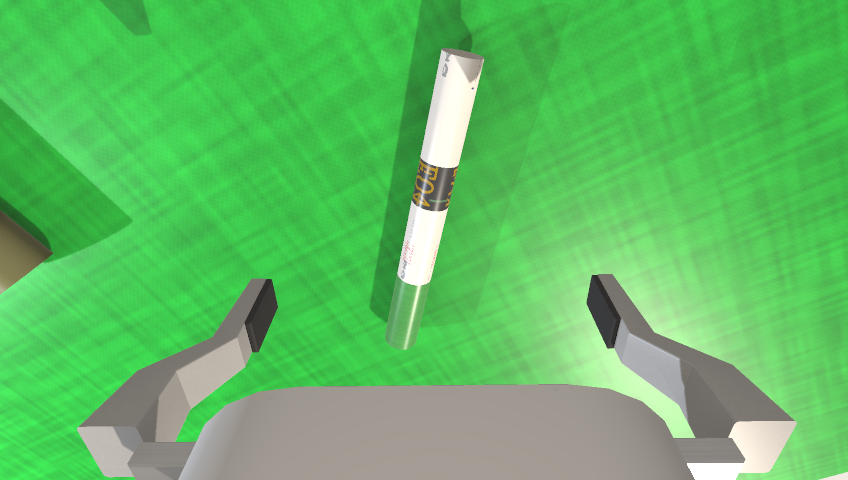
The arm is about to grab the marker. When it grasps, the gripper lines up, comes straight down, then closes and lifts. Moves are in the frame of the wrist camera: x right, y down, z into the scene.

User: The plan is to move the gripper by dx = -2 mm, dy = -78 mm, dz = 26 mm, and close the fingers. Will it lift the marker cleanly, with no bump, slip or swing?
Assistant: Yes

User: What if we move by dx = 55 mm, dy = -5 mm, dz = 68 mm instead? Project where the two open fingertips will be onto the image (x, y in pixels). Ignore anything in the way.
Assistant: [436, 265] and [655, 262]

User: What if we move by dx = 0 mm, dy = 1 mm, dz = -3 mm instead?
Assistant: [272, 296] and [591, 293]

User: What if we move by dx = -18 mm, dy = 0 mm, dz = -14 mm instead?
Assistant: [199, 296] and [542, 292]

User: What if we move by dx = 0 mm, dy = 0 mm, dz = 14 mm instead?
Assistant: [288, 288] and [575, 284]

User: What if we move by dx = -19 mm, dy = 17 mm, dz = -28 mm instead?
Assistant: [171, 366] and [552, 362]

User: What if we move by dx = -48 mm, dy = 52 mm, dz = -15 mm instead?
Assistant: [96, 472] and [441, 470]

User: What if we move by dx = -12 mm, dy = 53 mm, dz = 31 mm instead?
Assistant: [269, 419] and [530, 417]
